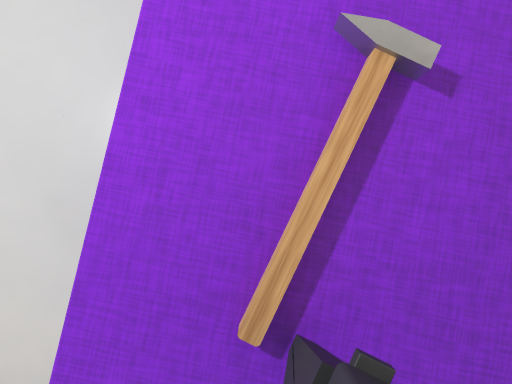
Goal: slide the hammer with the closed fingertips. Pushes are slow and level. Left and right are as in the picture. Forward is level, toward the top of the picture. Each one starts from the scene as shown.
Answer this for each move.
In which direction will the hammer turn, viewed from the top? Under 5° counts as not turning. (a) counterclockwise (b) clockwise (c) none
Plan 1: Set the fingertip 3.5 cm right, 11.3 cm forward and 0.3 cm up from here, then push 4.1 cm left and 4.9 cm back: c
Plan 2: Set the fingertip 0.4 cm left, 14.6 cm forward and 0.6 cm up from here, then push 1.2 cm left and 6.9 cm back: c
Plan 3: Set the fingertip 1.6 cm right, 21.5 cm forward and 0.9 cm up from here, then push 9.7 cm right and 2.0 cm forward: c
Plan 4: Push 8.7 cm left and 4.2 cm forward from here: b
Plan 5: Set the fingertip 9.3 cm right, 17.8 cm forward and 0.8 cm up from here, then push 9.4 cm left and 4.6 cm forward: b
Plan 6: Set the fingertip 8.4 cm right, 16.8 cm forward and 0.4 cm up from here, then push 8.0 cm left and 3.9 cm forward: b
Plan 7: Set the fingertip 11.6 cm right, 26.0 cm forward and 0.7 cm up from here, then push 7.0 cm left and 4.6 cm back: c
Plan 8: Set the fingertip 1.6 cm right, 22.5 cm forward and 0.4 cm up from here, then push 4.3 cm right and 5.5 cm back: a
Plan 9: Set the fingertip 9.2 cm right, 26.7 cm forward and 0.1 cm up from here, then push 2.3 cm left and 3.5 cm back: c
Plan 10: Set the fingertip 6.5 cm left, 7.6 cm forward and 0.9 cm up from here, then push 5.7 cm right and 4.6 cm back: a
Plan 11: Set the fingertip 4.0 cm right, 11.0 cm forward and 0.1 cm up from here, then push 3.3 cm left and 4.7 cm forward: b
